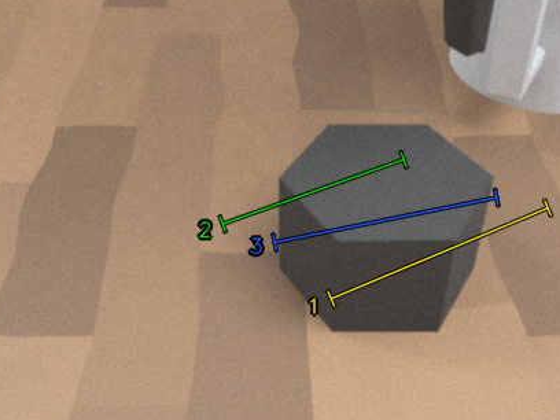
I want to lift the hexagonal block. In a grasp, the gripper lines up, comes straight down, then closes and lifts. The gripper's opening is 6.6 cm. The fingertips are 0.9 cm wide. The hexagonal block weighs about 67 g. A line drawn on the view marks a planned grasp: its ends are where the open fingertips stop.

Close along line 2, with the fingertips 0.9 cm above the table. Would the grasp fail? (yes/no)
yes
